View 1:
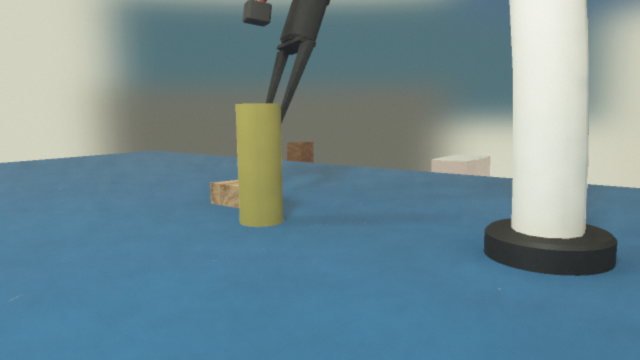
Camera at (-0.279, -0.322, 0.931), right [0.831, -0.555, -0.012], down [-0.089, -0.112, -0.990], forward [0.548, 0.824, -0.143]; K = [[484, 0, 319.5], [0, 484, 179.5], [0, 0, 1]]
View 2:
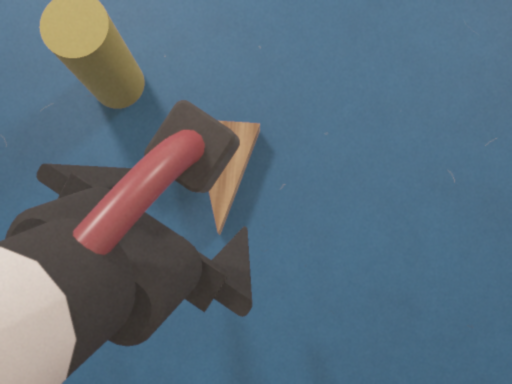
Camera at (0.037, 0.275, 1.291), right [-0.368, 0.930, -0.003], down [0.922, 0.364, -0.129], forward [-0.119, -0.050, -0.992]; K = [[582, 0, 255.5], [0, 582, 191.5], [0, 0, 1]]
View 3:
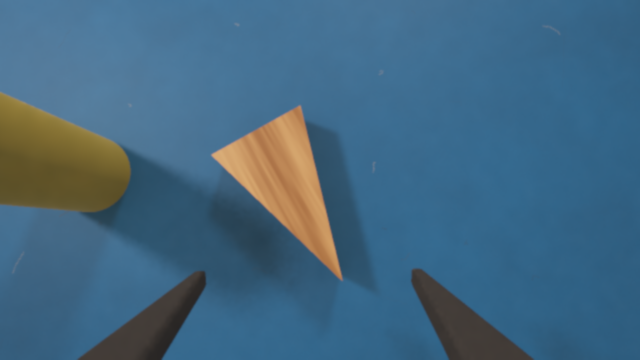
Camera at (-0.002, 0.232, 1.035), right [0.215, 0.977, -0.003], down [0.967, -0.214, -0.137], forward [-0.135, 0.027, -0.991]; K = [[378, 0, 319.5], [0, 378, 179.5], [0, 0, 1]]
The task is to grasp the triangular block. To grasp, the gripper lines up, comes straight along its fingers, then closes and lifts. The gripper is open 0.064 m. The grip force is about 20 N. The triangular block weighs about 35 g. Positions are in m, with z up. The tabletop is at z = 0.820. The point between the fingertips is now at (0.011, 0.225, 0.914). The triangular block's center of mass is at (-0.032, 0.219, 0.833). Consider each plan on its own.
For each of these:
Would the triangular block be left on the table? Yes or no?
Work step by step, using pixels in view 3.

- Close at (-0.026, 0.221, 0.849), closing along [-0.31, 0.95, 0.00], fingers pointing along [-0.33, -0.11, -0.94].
Open fingertips: (231, 222) and (343, 157)
Their height above the table: 0.029 m
Way in: clear.
Between the pads: nothing. They close 0.003 m short of it.
Answer: Yes

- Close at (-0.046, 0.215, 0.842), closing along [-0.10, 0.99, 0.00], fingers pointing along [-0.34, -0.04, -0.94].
Open fingertips: (212, 174) and (329, 135)
Their height above the table: 0.022 m
Way in: clear.
The fingers overlap it by 0.005 m from their tips.
Width at the pads: 0.044 m
Once gripped, the pads press on it about 15° from head-on.
Weight: about 35 g
Center of mass: (286, 181)
The pads can hold that.
Answer: No
